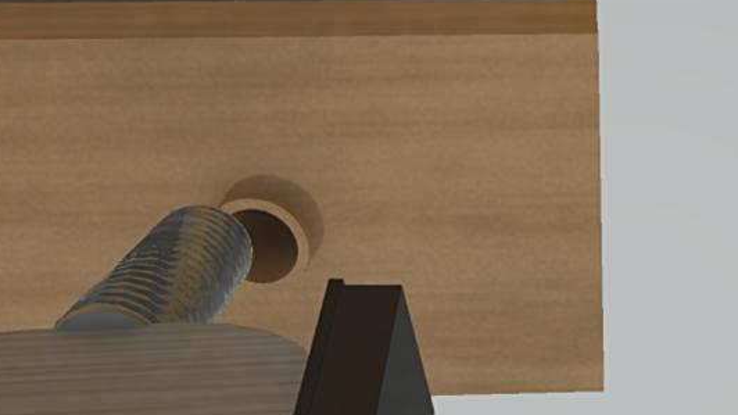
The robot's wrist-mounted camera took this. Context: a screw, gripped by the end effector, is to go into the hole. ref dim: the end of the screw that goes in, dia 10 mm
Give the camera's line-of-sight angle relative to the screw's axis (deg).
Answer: 25.0°

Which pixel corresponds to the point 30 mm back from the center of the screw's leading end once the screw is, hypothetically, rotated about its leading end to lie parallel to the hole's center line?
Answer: (80, 390)

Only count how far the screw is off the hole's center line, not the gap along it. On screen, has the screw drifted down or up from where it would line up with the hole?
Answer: Up

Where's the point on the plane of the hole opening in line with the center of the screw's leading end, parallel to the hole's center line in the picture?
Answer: (280, 162)

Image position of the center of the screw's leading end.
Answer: (205, 247)

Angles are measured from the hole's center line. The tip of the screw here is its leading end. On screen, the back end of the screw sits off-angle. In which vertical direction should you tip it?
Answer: Down

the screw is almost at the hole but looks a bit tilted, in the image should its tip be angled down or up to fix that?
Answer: its tip should be angled up.

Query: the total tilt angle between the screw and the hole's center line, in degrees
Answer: 4.3°
